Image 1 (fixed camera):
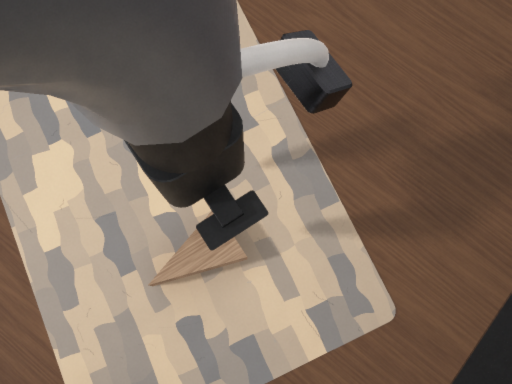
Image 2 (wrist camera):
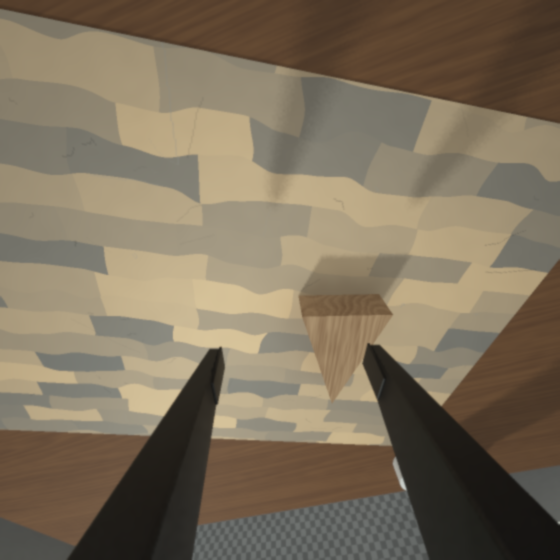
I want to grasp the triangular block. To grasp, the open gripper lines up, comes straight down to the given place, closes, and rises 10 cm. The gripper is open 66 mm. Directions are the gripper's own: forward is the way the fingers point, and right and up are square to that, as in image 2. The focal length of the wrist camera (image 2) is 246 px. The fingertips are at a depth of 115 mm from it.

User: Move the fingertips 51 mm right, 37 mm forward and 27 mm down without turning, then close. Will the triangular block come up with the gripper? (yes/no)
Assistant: no

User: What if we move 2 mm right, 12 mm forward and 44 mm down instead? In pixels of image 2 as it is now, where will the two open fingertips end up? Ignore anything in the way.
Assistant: (239, 393) and (348, 390)

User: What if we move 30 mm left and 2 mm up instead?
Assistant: (157, 355) and (301, 352)

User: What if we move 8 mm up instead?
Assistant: (221, 344) and (367, 340)

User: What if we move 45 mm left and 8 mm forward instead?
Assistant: (133, 346) and (269, 343)

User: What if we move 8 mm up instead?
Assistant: (221, 344) and (367, 340)

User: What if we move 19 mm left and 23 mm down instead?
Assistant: (191, 388) and (320, 385)

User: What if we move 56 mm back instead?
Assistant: (189, 520) and (431, 509)

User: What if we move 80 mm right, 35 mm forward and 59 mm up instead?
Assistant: (392, 208) and (527, 208)
